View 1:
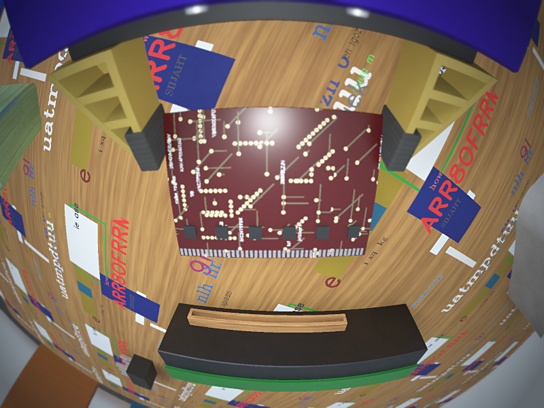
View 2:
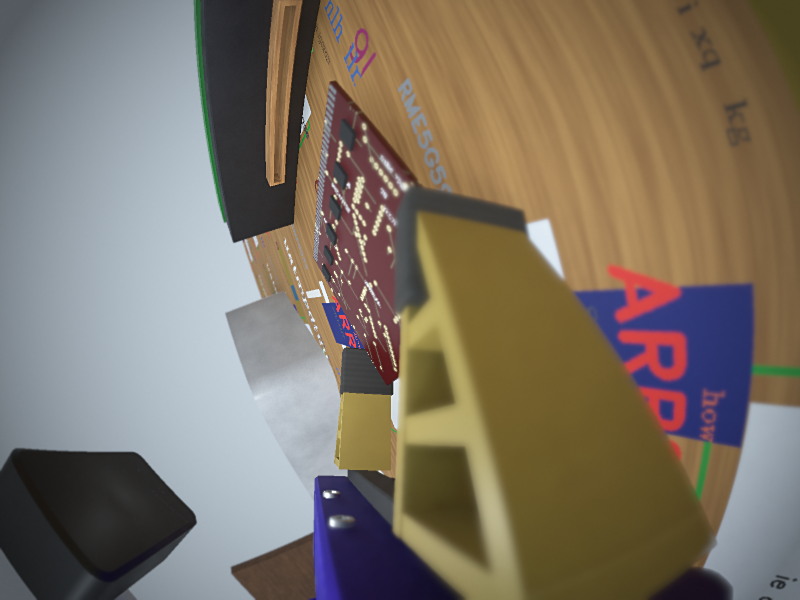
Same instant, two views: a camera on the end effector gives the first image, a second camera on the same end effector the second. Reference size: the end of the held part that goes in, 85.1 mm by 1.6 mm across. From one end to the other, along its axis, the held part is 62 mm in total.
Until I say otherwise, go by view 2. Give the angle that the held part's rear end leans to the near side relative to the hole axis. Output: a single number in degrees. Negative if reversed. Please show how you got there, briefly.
Leading end at (319, 192)
30 mm back along its center line: (363, 265)
If it were straight, that would be at (358, 266)
The difference has a component of 0.9 px to the far side
At about 1.27 px/mm, that's 0.9 / 1.27 = 0.7 mm
Its rear end leans asin(0.7 / 30) = 1° that way, so its leading end points to the near side
So: -1

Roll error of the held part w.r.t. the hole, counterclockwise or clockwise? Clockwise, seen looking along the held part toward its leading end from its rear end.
counterclockwise

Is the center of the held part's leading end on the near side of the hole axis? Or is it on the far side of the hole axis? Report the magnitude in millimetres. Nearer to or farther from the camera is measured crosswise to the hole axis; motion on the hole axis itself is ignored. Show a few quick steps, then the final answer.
View 2: leading end at (319, 192), hole at (280, 108)
View 1: leading end at (273, 257), hole at (266, 319)
Let g be the gap along the axis, d the offset away from view 2's camera, and s the offset to the right in view 2
s ≈ -1.5 mm
In view 2 it looks 30.3 mm out along the axis: 0.62 g + 0.78 d + 0.01 s = 30.3
In view 1 it looks 3.5 mm across the axis (right is positive): 0.94 d - 0.33 s = 3.5
Solving: g = 44.9 mm, d = 3.2 mm
So: far side, 3.2 mm

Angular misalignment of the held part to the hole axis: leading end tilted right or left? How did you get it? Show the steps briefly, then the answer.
Leading end at (319, 192)
30 mm back along its center line: (363, 265)
If it were straight, that would be at (358, 266)
The difference has a component of 4.9 px right
At about 3.44 px/mm, that's 4.9 / 3.44 = 1.4 mm
Its rear end leans asin(1.4 / 30) = 3° that way, so its leading end points left
So: left
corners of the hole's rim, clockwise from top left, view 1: (192, 310), (342, 316), (343, 321), (191, 315)
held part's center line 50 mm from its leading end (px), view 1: (273, 140)
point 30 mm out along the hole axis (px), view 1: (265, 281)
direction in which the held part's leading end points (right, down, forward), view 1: [0.00, 0.94, 0.35]
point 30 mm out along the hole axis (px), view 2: (305, 155)
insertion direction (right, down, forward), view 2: [-0.47, -0.85, 0.24]
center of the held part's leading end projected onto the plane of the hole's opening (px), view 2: (279, 115)
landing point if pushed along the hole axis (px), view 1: (272, 319)
